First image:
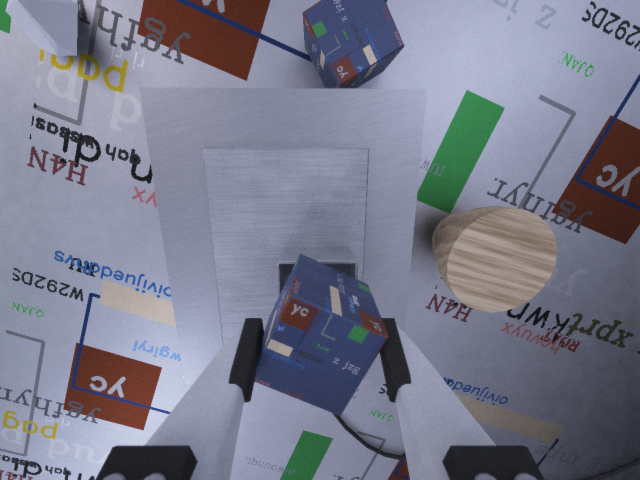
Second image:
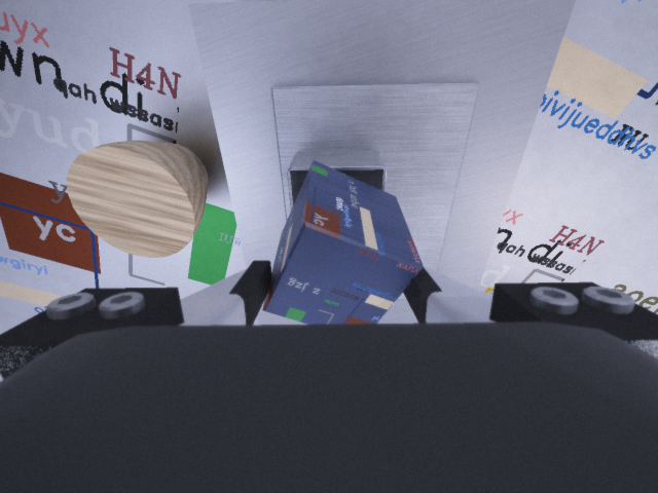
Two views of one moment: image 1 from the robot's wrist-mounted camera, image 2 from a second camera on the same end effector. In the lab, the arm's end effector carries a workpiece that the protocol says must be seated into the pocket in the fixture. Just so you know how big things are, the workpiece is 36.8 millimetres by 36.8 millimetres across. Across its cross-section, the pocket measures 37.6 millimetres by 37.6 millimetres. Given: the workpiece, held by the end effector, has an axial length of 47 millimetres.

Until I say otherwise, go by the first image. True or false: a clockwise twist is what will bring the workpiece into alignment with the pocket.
False

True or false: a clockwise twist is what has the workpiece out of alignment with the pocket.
True

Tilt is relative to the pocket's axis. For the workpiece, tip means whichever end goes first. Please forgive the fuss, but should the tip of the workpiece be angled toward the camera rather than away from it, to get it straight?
Yes

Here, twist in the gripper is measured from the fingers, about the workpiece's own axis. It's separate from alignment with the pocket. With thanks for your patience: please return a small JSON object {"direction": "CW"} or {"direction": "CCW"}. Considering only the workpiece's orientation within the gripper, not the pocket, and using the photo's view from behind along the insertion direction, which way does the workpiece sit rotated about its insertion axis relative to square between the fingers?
{"direction": "CW"}

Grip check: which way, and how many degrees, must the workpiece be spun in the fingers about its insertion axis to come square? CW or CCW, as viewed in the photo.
CCW 25.7°

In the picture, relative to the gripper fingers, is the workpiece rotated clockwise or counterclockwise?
It's rotated clockwise.

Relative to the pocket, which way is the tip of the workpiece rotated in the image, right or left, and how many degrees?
Right, 1.5 degrees

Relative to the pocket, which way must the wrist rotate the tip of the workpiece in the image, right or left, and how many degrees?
Left, 1.5 degrees
